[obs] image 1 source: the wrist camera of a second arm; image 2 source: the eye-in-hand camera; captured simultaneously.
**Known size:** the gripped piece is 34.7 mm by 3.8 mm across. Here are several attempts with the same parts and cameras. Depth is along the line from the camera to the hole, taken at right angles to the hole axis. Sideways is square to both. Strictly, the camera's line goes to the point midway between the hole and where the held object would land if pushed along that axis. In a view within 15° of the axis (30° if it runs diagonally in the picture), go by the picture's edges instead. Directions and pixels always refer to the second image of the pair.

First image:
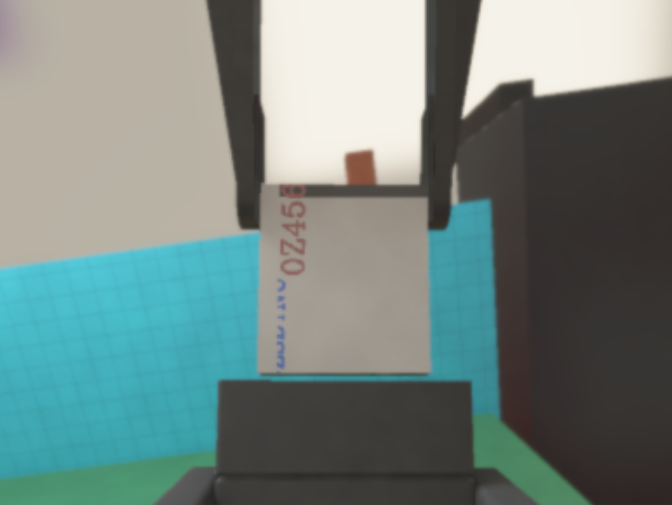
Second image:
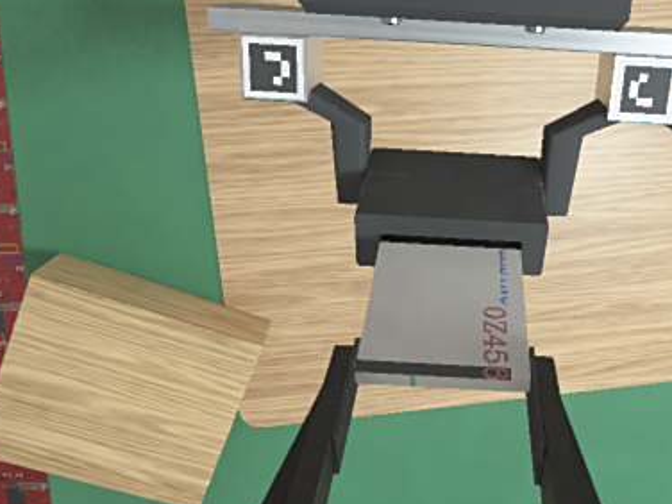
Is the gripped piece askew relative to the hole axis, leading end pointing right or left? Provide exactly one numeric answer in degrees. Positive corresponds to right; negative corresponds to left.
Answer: 0
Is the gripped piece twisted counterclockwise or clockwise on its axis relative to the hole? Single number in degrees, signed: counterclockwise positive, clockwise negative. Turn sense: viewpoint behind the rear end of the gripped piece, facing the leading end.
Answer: 0
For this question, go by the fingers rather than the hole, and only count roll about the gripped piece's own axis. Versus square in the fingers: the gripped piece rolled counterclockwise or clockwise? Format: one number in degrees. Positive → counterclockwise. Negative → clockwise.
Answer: 0
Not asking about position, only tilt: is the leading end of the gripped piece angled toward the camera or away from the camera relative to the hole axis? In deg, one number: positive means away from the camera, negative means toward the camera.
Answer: 0
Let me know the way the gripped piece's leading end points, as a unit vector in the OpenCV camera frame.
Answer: [0.03, -0.56, 0.83]

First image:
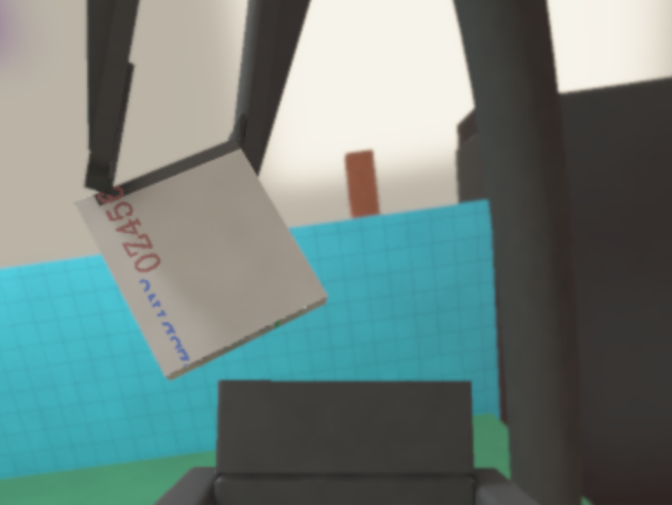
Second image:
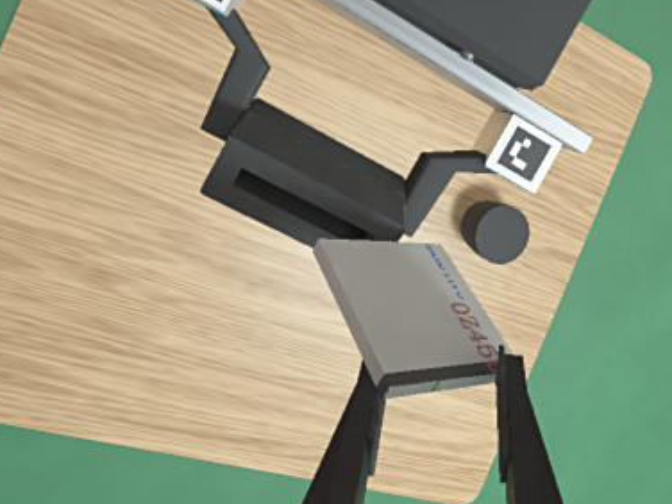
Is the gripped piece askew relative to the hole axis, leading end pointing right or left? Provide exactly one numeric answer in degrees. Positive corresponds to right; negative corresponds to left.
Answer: -27
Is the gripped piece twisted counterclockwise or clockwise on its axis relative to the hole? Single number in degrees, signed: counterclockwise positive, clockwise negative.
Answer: +7
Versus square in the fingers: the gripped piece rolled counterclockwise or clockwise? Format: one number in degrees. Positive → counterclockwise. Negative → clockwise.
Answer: -28
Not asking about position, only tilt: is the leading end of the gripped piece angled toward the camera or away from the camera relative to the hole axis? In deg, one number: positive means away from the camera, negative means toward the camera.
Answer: -14
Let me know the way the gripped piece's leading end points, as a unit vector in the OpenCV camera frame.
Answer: [-0.46, -0.62, 0.63]

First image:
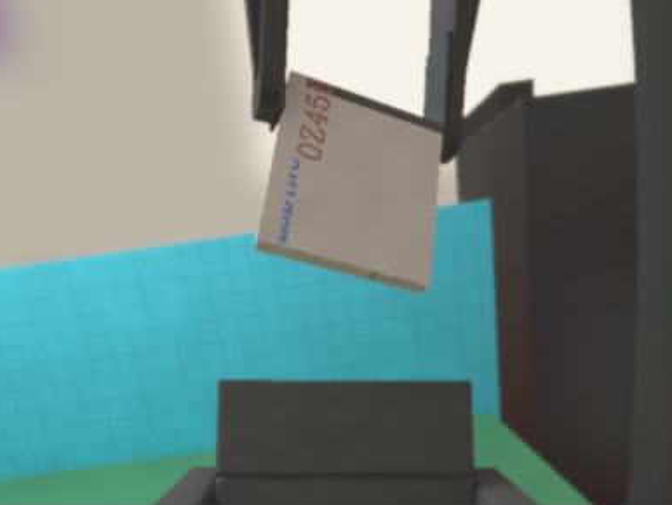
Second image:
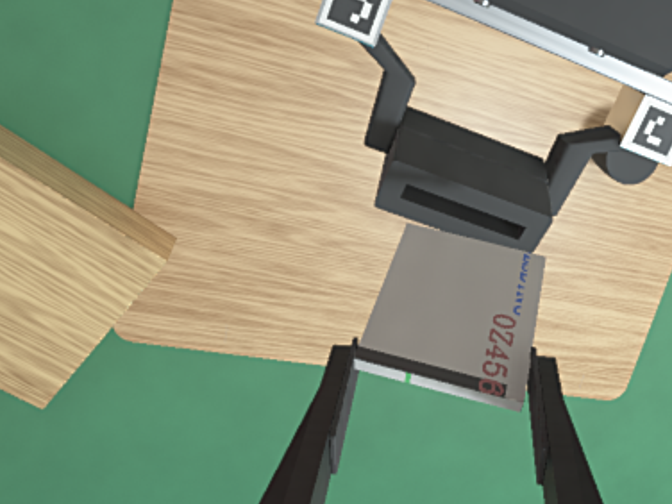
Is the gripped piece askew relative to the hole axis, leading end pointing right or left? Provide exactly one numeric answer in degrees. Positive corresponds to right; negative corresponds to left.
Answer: +10
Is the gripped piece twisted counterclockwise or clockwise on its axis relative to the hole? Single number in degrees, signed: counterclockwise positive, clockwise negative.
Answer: +15
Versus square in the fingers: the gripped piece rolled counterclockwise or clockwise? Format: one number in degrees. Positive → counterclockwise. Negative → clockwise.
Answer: -5
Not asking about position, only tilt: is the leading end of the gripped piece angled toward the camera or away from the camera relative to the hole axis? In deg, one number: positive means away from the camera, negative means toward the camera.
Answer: -6
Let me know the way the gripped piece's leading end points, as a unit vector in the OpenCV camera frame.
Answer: [0.21, -0.63, 0.75]

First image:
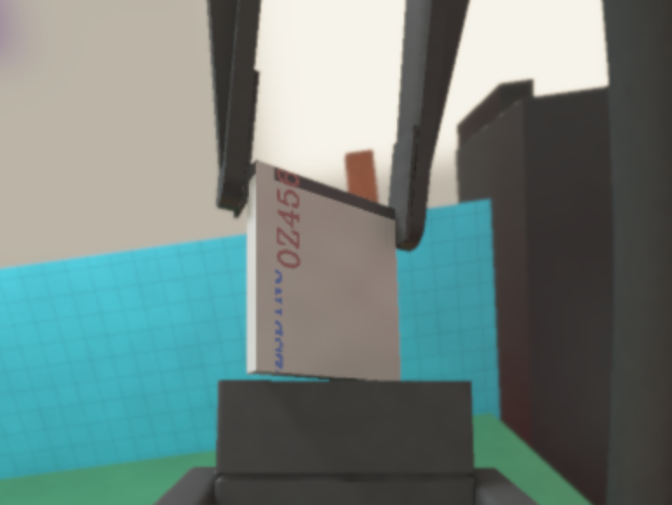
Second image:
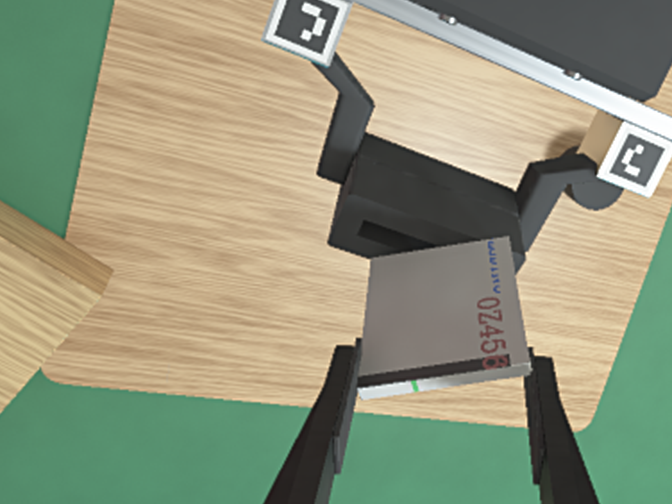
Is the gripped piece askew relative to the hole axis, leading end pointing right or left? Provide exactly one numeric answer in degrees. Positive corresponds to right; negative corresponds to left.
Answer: -1
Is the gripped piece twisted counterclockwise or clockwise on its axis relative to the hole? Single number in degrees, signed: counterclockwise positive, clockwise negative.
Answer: +35
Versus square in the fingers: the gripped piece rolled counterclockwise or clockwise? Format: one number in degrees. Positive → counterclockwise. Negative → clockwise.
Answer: +13
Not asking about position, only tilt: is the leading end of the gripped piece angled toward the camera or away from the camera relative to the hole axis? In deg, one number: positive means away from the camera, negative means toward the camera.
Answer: -1
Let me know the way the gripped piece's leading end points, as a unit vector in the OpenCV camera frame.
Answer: [-0.04, -0.55, 0.83]

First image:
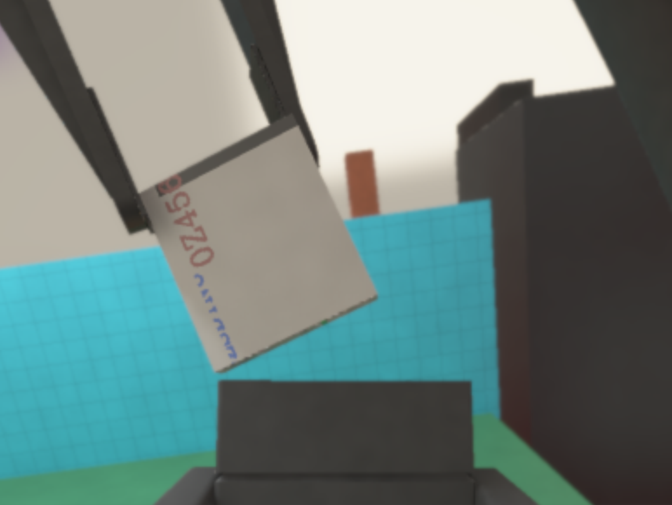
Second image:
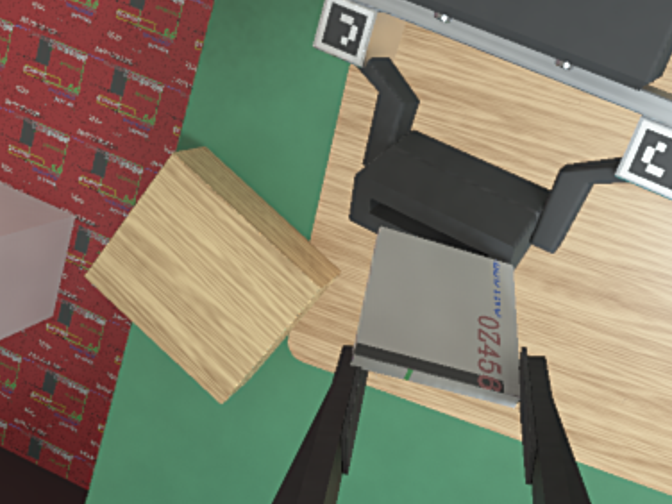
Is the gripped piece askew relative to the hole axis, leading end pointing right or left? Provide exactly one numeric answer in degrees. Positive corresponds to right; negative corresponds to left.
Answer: -22
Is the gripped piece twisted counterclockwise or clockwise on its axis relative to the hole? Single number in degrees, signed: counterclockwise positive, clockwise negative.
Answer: -8
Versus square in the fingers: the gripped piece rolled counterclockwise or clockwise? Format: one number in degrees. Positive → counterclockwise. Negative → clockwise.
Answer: -17
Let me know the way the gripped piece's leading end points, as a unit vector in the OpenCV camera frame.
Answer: [0.03, -0.56, 0.83]
